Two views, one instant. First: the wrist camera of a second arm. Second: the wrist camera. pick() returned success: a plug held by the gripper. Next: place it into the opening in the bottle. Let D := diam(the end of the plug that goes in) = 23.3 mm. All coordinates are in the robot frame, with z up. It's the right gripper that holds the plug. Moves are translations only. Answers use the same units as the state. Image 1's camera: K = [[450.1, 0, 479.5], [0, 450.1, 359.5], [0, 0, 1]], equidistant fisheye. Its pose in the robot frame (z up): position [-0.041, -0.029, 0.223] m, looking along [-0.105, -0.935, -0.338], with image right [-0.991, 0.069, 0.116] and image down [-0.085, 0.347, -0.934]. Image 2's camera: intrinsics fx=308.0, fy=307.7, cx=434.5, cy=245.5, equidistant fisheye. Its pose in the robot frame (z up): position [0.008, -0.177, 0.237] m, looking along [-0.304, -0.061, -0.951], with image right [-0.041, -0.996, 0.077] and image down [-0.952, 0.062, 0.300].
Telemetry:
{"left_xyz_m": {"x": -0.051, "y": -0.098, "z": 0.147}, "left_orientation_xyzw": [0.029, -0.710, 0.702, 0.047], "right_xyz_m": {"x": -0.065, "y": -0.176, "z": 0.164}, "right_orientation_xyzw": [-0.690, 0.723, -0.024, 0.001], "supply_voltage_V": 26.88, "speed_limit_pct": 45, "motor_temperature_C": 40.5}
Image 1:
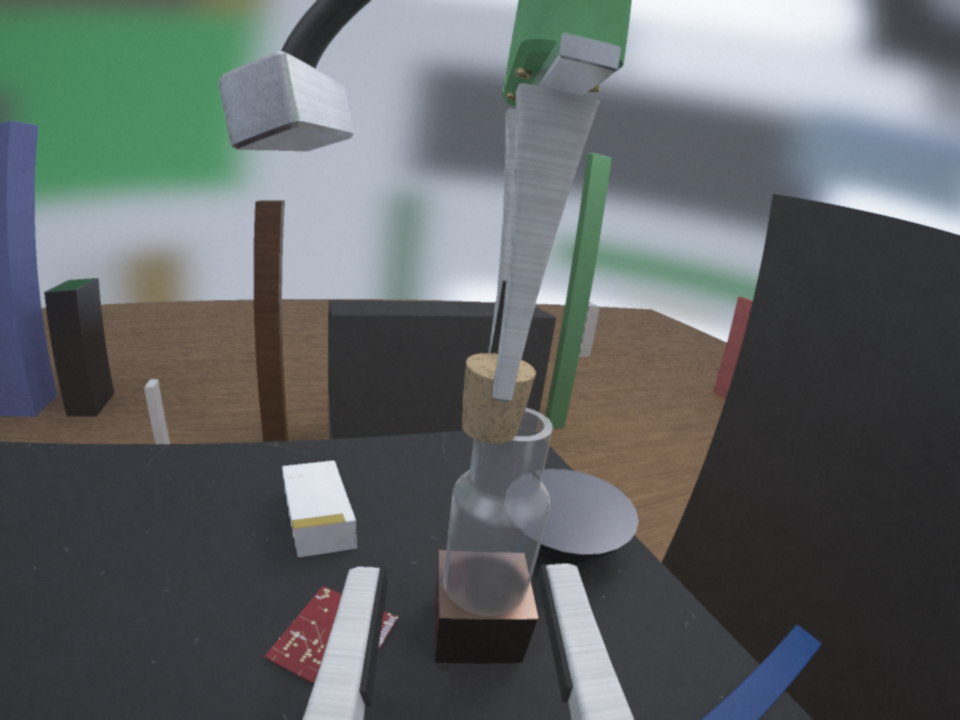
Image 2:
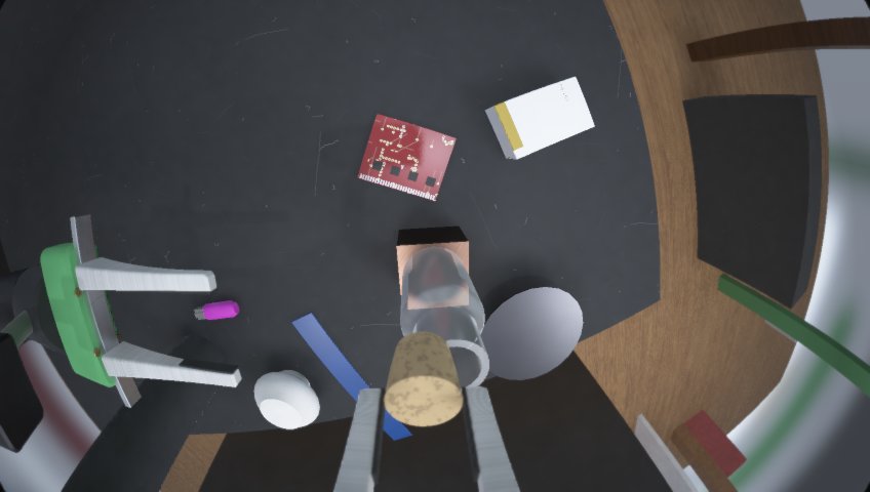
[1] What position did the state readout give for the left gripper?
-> {"x": -0.051, "y": -0.098, "z": 0.147}
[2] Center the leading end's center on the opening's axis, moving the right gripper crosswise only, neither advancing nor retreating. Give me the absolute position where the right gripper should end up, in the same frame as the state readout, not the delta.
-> {"x": -0.077, "y": -0.187, "z": 0.164}
